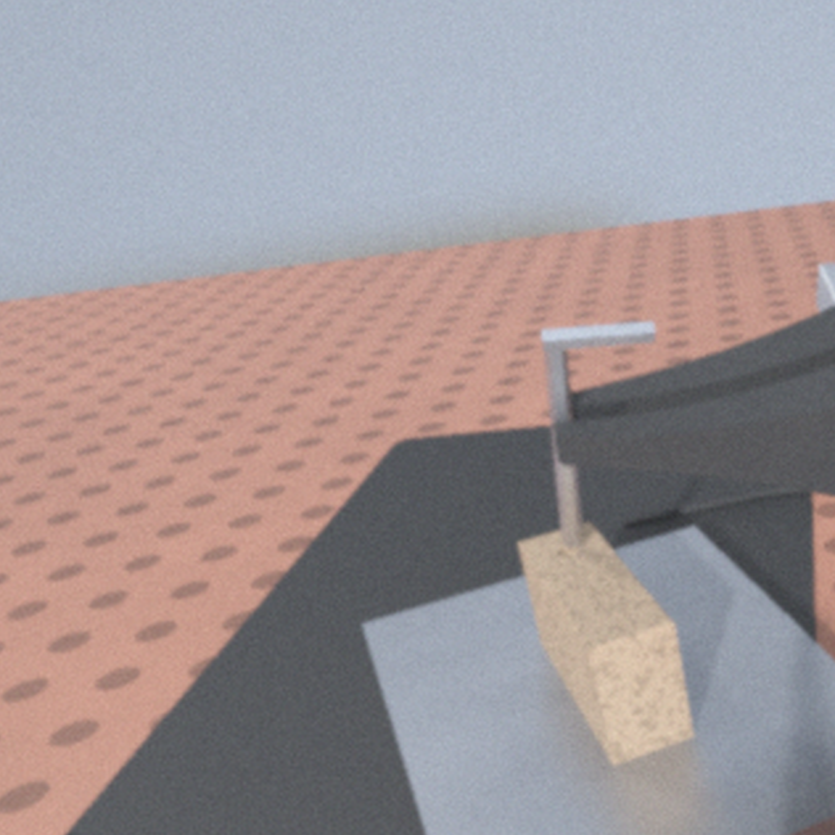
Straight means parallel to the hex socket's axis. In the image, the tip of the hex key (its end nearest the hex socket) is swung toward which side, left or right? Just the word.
left
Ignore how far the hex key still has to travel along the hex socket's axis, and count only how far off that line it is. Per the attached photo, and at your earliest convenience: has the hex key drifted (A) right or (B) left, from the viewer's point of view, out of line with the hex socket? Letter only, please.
A
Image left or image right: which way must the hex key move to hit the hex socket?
Image left
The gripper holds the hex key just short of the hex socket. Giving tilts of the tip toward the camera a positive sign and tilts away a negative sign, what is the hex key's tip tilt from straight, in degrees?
-19°
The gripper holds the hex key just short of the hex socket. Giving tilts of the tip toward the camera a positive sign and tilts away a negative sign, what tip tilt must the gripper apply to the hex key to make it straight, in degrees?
+19°
